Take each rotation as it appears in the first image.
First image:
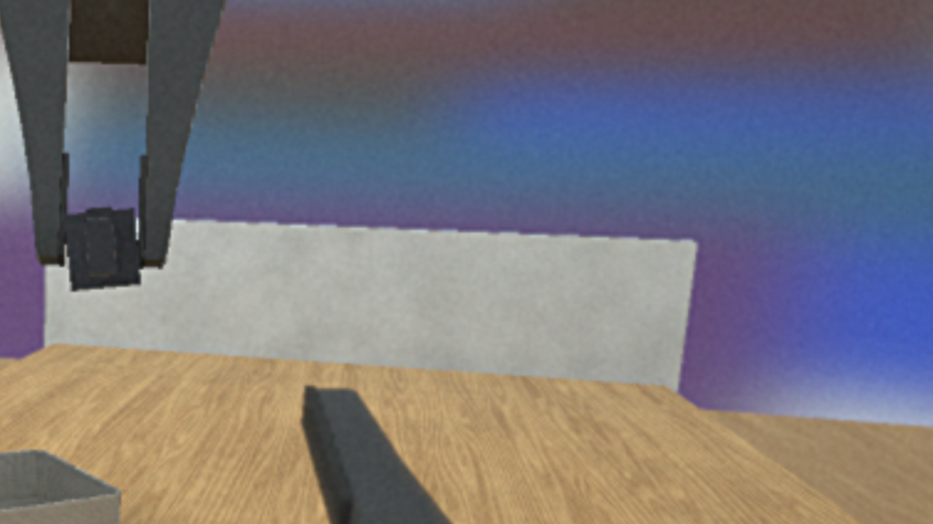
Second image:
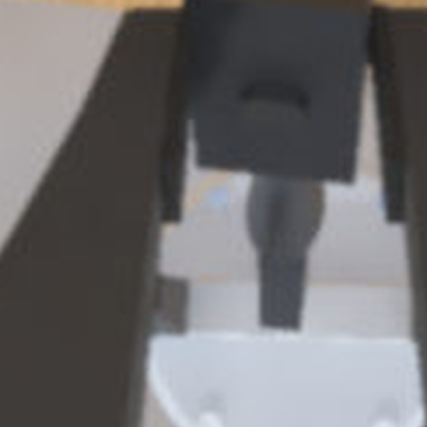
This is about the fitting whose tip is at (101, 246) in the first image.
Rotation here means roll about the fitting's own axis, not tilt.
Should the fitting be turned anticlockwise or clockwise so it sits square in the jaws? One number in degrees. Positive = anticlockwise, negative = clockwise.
-7
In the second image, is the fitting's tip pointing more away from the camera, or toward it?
Away
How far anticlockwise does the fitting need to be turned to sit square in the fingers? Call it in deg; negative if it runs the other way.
-7
